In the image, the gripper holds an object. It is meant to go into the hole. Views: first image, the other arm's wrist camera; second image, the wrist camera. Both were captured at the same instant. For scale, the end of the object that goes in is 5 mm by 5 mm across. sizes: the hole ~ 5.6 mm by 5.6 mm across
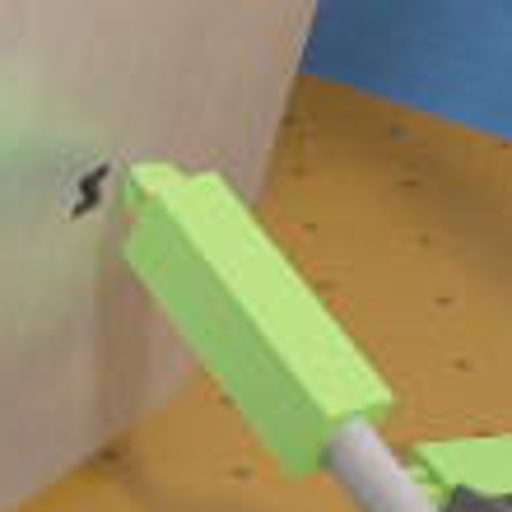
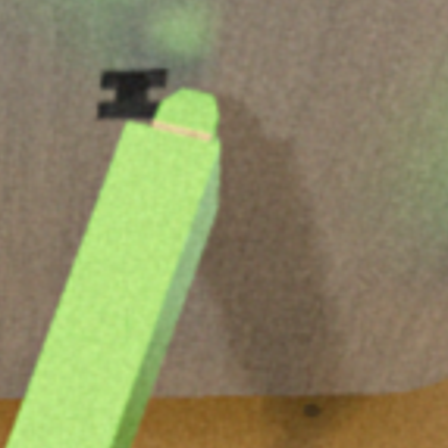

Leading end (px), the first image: (136, 172)
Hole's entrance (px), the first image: (90, 191)
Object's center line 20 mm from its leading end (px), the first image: (235, 301)
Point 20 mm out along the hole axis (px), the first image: (250, 266)
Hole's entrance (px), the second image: (131, 95)
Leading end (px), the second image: (198, 101)
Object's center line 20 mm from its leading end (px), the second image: (122, 308)
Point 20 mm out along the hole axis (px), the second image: (143, 279)
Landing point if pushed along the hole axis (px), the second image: (196, 83)
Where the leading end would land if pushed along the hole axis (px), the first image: (120, 165)
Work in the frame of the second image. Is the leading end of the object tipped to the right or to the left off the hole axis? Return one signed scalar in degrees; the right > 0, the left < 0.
+23.0
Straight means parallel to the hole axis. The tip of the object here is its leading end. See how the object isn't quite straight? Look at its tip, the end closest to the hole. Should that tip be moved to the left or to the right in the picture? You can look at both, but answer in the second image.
Left
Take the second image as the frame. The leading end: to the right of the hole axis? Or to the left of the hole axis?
Right
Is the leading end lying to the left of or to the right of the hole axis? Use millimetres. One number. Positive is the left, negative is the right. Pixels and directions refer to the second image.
-6
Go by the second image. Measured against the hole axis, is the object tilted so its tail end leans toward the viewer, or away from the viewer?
Away
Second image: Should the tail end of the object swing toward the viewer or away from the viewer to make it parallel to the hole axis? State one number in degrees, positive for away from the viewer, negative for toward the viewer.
-11.5
